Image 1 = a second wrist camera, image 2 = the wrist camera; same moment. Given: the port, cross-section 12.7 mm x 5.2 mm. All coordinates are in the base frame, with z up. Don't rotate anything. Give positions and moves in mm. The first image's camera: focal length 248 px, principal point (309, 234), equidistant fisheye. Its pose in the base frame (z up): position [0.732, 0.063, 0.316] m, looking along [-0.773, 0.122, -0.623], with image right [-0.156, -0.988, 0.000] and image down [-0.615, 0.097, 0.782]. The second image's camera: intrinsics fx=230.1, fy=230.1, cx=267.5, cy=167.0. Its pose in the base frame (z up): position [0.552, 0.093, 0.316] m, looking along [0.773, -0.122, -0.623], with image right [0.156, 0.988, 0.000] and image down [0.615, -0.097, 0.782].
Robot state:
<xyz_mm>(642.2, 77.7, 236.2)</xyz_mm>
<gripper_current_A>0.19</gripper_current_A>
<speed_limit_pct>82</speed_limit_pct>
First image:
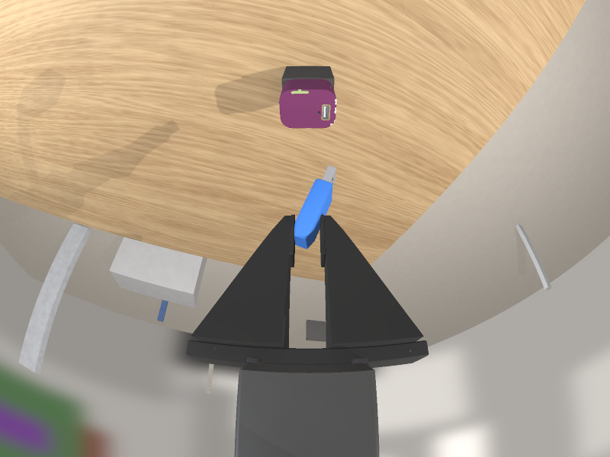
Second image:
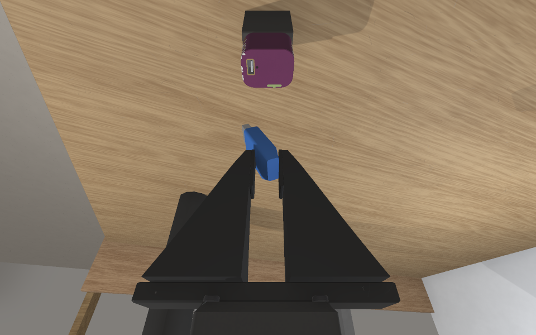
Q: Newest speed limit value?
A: 82%

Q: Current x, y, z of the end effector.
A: (642.2, 77.7, 236.2)

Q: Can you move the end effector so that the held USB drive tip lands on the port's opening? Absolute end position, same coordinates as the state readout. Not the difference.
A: (642.4, 76.7, 154.5)

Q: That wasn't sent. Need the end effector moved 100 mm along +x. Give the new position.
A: (742.2, 77.7, 236.2)
